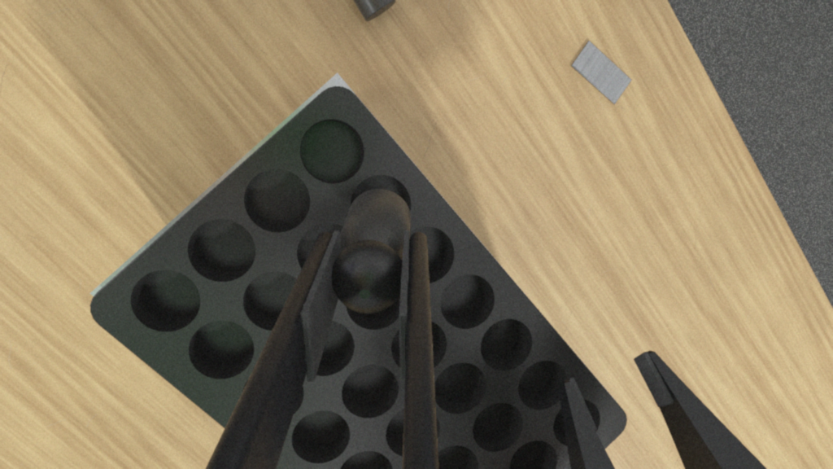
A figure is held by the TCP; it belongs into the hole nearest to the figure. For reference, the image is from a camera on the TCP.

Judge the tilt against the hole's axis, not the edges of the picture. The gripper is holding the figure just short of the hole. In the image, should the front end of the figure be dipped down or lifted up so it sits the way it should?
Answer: down
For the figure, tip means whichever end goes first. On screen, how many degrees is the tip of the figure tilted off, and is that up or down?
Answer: 12°, up
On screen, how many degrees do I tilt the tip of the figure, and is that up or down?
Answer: 12°, down
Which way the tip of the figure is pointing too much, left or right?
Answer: It points too much to the right.
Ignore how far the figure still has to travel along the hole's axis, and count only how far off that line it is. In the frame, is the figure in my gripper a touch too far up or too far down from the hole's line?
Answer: down
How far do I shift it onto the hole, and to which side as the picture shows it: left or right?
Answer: 2.6 mm to the right
